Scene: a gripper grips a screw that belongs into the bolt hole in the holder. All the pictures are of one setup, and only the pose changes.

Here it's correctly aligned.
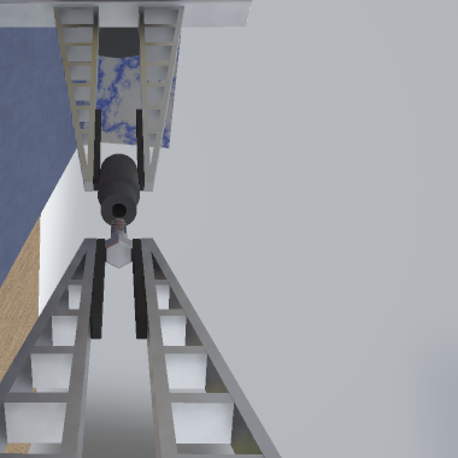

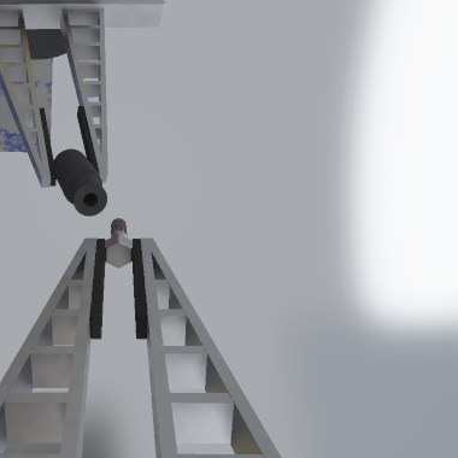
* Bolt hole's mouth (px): [90, 200]

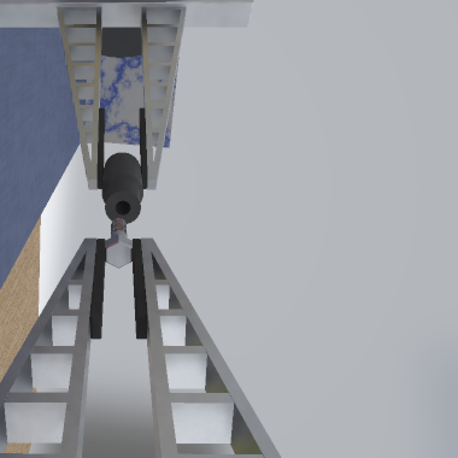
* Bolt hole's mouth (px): [122, 208]

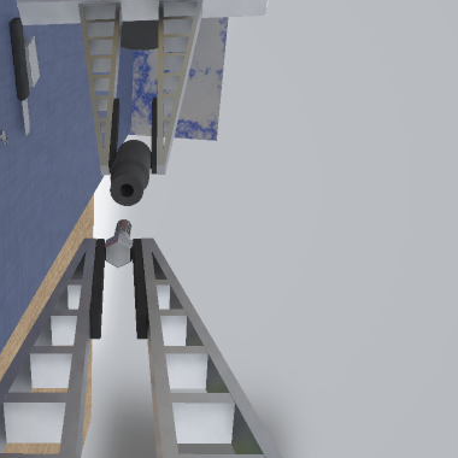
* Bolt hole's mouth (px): [126, 190]
